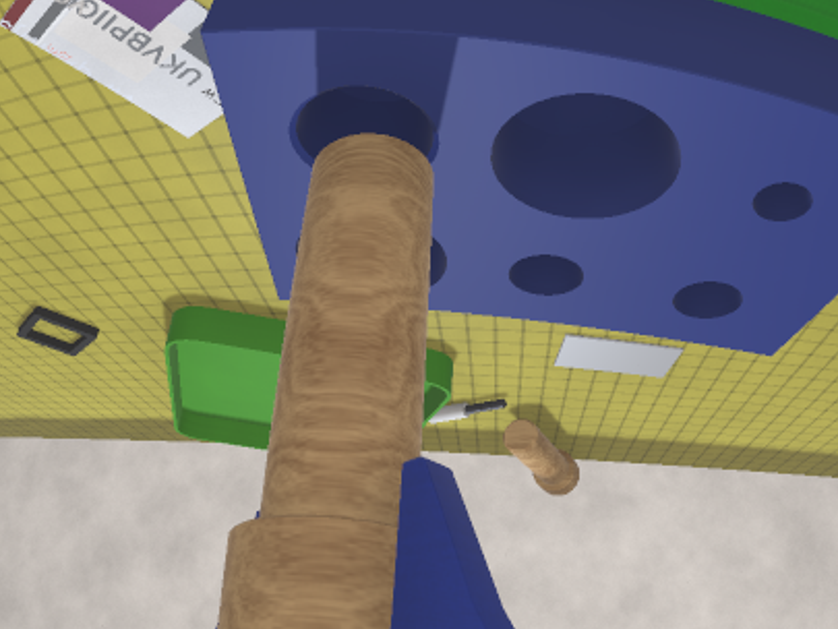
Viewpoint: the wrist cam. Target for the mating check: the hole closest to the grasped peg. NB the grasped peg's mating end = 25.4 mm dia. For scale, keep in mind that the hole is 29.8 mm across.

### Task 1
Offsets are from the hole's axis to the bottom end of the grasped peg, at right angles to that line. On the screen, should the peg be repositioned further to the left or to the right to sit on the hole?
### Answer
It should be repositioned further to the left.
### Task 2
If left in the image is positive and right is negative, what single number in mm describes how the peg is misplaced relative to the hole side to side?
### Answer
-3.1 mm
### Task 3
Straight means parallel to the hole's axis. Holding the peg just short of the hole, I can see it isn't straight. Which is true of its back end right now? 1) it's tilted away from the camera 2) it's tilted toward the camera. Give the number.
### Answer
2
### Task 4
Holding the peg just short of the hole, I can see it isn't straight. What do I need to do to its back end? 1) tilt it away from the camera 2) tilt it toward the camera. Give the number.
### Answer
1
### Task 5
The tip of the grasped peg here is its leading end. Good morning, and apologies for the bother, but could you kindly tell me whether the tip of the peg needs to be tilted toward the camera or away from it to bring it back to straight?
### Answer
Toward
